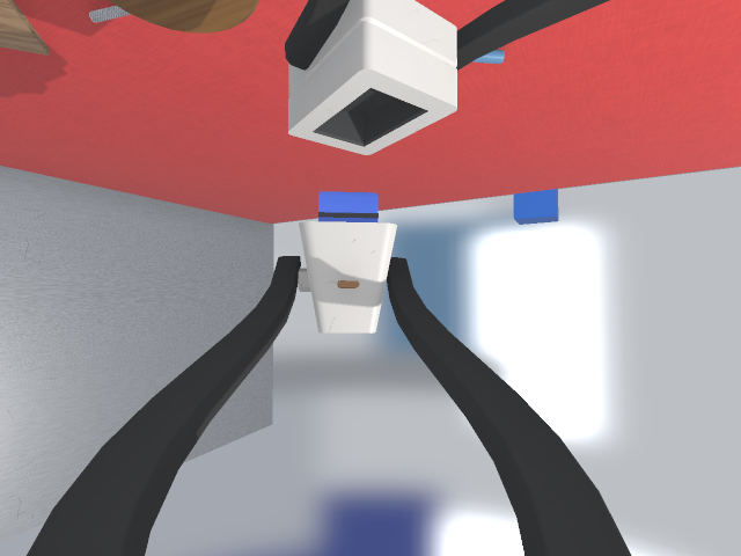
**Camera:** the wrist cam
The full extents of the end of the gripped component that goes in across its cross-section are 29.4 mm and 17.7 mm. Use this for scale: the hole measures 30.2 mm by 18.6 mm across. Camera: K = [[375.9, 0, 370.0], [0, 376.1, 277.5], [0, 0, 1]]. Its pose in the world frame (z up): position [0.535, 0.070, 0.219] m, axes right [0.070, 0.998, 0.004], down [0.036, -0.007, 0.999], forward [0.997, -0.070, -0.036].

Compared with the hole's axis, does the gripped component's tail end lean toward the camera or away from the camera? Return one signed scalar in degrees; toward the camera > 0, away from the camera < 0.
0
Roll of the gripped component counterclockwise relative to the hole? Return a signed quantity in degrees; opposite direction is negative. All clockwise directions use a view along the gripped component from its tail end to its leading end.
32
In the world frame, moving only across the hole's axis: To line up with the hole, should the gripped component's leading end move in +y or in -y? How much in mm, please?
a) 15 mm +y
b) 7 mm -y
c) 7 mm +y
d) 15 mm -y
c
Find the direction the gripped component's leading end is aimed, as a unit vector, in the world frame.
[0.01, 0.01, -1.00]
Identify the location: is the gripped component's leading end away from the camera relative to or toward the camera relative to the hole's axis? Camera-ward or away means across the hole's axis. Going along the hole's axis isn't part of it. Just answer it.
Away
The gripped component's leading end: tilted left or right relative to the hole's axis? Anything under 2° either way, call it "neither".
neither
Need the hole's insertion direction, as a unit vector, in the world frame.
[0.01, 0.01, -1.00]
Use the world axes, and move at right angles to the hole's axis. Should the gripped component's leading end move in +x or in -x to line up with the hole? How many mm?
-x, 15 mm
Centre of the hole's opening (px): (366, 122)
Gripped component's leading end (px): (347, 203)
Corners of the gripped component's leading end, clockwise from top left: (320, 191), (376, 192), (369, 212), (324, 211)
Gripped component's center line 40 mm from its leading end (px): (347, 322)
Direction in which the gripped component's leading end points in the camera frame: [0.00, -1.00, 0.04]
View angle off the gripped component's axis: 76°
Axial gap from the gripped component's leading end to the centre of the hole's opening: 21 mm
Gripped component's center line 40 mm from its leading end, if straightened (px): (347, 322)
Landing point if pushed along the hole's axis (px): (348, 143)
